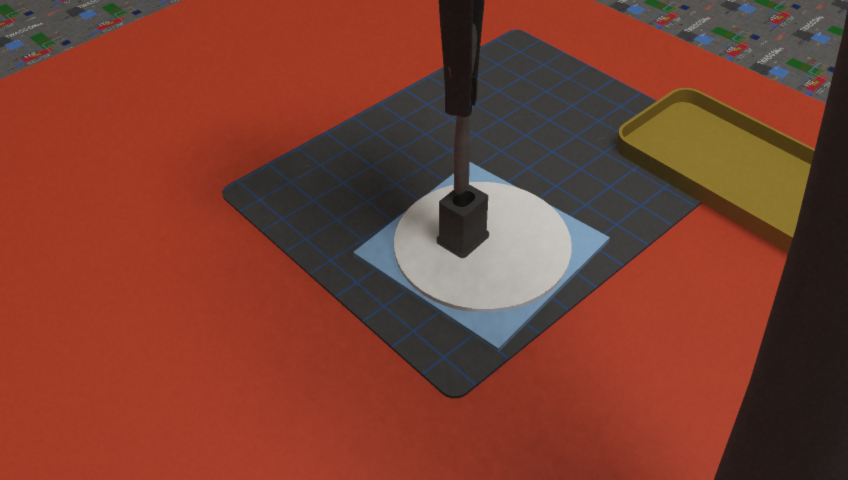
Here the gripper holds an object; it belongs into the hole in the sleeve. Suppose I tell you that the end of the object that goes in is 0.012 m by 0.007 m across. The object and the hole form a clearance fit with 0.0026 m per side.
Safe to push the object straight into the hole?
Yes. It's lined up and straight, so slide it straight in.

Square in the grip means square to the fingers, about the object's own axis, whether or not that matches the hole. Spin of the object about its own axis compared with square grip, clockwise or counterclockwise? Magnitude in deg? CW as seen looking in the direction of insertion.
Clockwise, 24 deg
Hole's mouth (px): (463, 198)
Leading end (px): (461, 191)
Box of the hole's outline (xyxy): [452, 190, 475, 206]
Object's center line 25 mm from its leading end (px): (461, 163)
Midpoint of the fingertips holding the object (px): (460, 107)
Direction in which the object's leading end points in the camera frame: [0.02, 0.70, 0.71]
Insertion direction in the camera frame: [0.02, 0.70, 0.71]
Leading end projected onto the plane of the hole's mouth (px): (461, 197)
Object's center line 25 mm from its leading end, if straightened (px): (461, 163)
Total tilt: 0 deg
